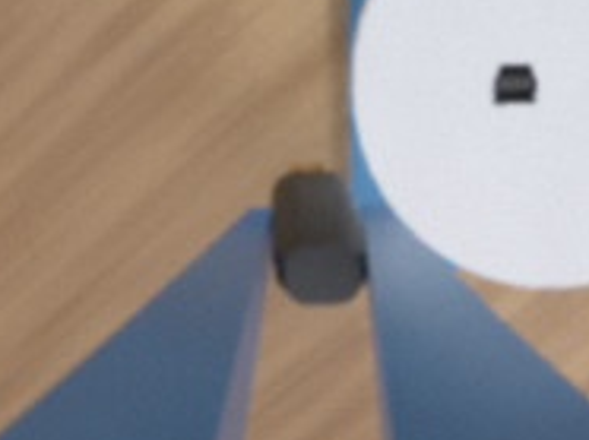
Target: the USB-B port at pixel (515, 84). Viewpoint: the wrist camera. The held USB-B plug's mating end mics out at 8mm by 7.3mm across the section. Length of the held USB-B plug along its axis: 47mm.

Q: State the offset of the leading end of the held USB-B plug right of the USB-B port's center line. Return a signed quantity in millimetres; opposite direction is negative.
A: -38.1
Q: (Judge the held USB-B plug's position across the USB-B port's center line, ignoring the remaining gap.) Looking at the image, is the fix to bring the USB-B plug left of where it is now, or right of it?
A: The fix is to bring it right.
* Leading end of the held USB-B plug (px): x=307, y=182
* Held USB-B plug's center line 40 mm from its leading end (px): x=320, y=257
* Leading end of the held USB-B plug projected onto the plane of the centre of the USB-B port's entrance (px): x=308, y=168
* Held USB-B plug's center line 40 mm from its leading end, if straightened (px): x=300, y=258
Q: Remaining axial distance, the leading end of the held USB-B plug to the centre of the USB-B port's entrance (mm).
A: Unclear when looking along the axis: probably 7 to 26 mm. A look from the side would help.
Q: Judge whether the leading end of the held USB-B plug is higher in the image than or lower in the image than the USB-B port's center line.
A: Lower
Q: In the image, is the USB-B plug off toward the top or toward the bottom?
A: Bottom
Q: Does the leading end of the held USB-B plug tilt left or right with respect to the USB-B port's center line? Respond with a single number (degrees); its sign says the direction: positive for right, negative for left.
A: -4
